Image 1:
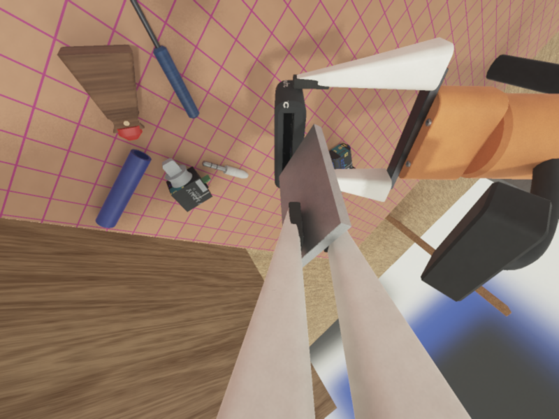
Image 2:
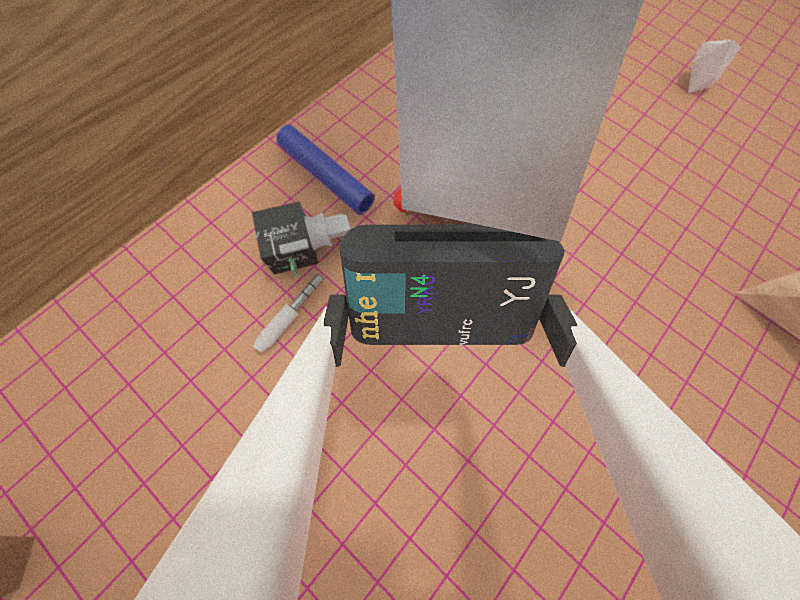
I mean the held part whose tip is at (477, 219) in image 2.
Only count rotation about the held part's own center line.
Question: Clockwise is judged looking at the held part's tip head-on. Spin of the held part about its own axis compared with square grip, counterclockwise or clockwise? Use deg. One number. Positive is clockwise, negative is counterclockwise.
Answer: -26

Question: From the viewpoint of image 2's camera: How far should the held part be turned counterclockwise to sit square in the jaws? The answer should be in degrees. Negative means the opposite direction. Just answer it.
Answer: +26

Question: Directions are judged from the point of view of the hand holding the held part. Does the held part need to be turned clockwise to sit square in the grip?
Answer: No

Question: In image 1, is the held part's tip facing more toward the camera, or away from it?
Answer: Away
